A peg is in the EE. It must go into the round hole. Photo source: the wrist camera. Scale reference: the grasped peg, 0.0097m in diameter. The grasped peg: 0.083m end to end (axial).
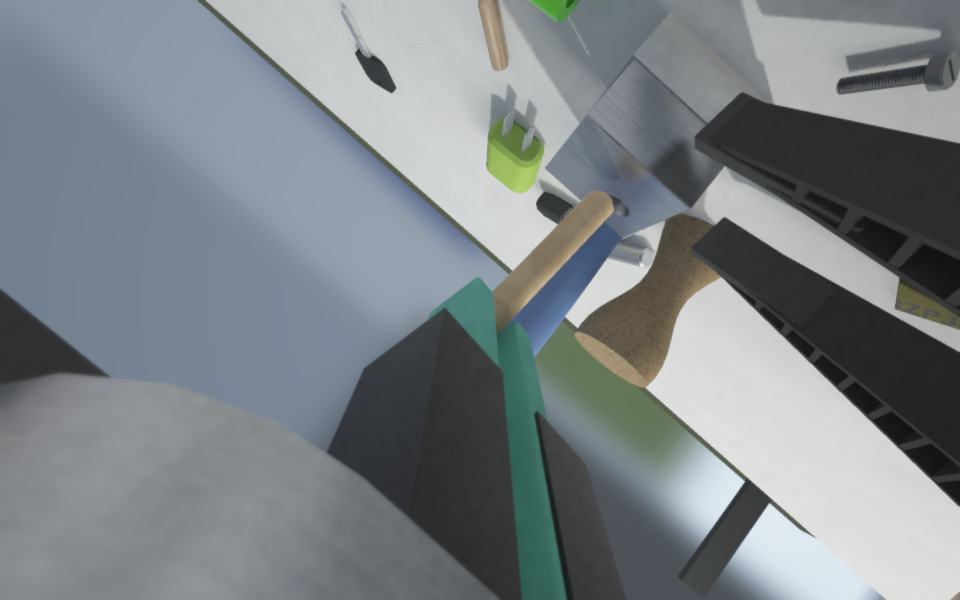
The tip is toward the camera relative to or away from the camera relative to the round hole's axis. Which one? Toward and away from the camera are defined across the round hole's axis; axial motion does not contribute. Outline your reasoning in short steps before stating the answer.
Tip at (603, 199), round hole at (616, 205)
Gap along the axis ≈ 5.8 mm
Pushed straight in, it lands at (614, 186)
Its miss has a component of 14.6 px toward the camera
Scale that way ≈ 1.42 px/mm
Offset = 14.6 / 1.42 = 10.3 mm
So: toward
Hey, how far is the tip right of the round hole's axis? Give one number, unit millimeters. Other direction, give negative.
-4.5
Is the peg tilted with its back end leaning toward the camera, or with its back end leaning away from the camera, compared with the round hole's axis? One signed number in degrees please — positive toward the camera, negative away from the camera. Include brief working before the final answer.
If it were straight, the peg would be seen about 65° from end-on
It's seen about 57° from end-on
Its back end leans 65 - 57 = 8° toward the camera, so its tip points away from the camera
So: 8
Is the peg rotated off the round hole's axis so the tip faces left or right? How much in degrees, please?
right, 3°
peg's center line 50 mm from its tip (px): (499, 307)
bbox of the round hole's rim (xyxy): [603, 194, 629, 216]
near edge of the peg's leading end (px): (607, 194)
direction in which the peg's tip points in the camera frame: [0.68, -0.69, 0.26]
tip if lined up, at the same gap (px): (605, 218)
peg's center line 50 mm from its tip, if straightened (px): (504, 318)
